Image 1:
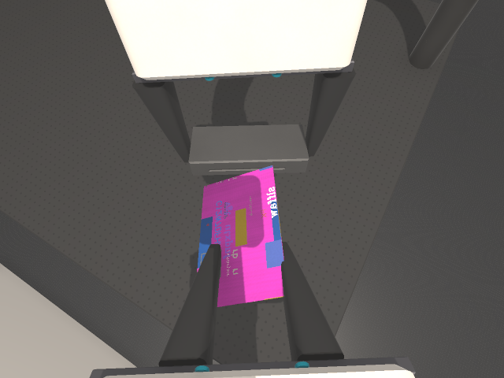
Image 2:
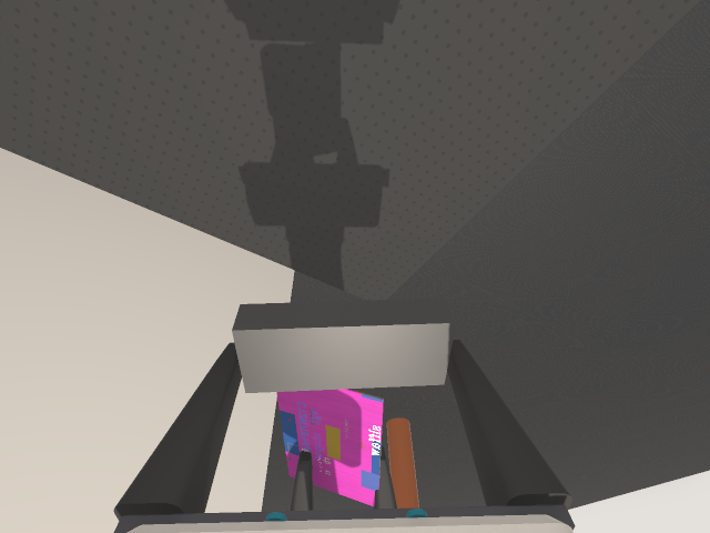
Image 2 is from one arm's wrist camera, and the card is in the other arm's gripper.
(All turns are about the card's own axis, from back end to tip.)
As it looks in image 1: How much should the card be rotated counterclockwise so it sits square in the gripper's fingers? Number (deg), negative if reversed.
-23
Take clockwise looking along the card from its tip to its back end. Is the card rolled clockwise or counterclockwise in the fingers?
clockwise
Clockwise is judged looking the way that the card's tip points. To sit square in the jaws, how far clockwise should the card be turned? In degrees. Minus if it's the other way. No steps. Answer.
23
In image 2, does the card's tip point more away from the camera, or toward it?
toward
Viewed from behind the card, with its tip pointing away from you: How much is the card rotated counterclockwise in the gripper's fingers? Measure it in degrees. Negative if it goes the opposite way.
23
